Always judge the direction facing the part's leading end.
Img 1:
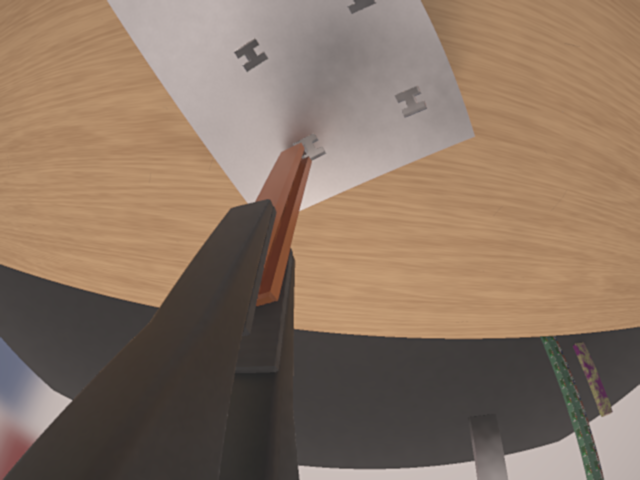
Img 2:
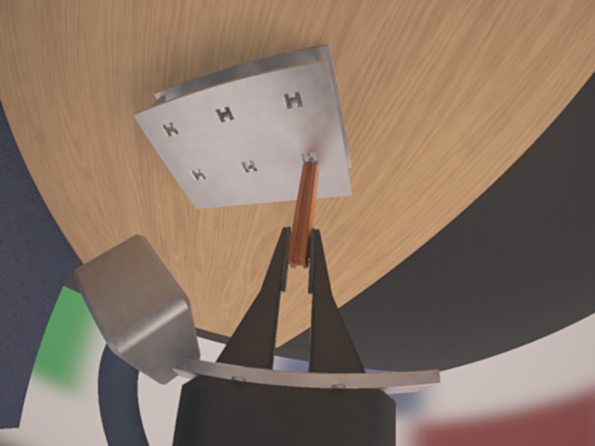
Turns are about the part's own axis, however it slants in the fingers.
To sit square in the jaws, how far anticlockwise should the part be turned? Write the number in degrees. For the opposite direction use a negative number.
+13
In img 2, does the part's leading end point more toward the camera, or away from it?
away
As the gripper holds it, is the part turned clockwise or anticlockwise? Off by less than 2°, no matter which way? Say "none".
clockwise
